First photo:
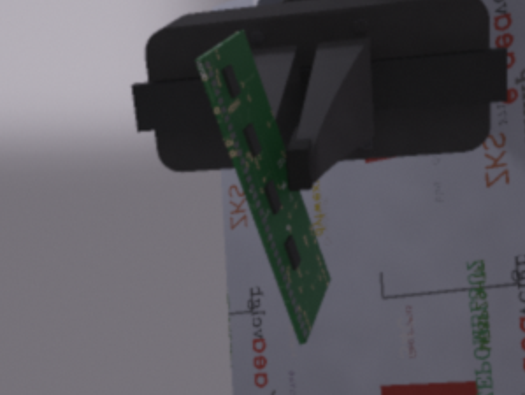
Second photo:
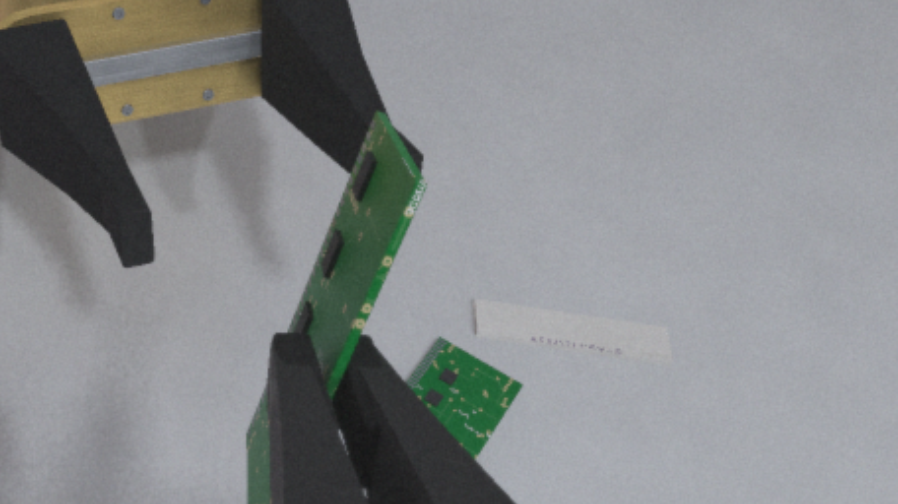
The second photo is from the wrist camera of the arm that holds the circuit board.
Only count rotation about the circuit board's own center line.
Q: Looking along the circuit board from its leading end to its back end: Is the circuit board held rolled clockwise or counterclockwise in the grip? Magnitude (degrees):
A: Counterclockwise, 15°
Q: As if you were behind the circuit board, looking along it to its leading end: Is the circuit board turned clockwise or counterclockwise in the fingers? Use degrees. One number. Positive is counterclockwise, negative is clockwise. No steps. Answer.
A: -15
